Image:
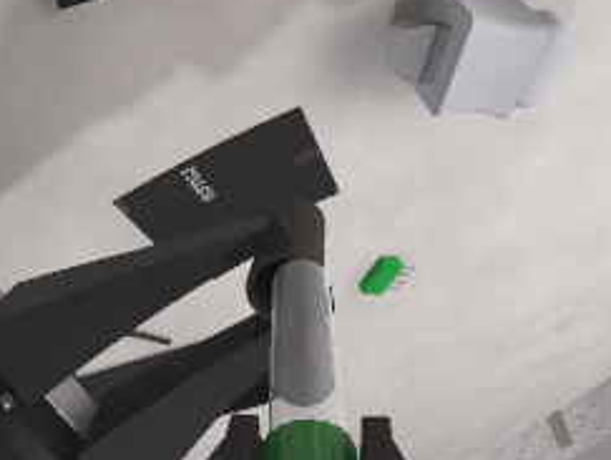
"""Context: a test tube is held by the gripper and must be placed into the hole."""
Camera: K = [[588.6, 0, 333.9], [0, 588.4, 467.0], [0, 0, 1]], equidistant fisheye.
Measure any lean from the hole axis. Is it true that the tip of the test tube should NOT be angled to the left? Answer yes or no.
yes

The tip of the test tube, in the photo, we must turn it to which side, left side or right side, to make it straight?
right

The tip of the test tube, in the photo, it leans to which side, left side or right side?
left

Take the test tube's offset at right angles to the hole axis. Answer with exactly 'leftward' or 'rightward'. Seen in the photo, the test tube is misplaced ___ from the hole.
rightward

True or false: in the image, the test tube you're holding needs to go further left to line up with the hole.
True

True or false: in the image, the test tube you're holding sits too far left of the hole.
False

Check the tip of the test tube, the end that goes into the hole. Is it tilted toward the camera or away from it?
Toward the camera

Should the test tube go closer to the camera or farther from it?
Farther
